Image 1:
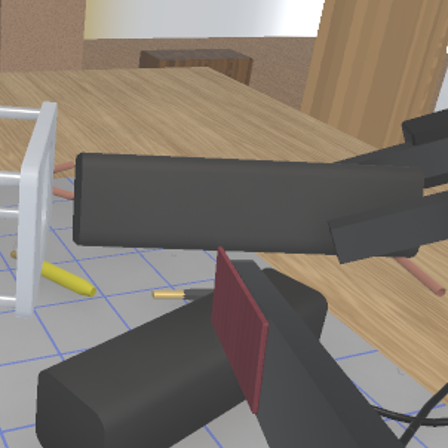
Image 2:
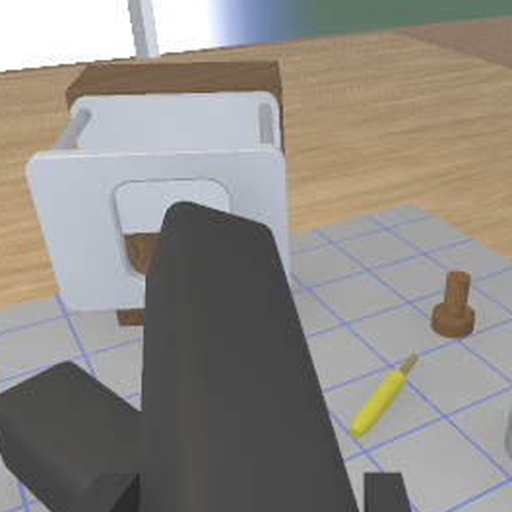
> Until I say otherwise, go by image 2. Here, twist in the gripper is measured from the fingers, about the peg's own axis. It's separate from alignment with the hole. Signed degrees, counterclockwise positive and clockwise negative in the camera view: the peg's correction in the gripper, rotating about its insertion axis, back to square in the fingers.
24°
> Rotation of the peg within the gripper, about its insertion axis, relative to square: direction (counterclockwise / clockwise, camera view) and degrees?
clockwise, 24°
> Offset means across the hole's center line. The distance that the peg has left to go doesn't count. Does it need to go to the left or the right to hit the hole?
left
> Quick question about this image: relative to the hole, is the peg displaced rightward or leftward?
It's displaced rightward.
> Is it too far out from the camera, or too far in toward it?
Too far out from the camera, 1.2 mm.
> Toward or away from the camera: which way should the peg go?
Toward the camera
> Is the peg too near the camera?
No
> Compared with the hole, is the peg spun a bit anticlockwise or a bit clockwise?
clockwise
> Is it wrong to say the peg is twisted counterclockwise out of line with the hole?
Yes
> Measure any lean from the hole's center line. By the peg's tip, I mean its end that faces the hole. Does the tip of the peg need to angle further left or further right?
Further right
